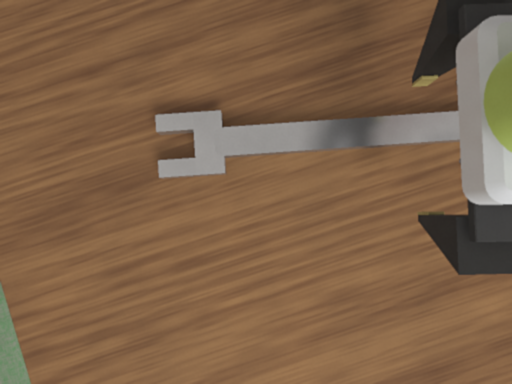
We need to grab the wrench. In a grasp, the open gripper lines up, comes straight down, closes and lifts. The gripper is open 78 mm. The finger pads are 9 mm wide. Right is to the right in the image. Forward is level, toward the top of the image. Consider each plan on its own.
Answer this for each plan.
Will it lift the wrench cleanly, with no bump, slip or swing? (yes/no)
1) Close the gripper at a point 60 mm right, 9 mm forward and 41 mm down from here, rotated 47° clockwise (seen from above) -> no
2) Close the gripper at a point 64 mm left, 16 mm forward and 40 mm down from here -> yes
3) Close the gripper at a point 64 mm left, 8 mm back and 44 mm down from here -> yes
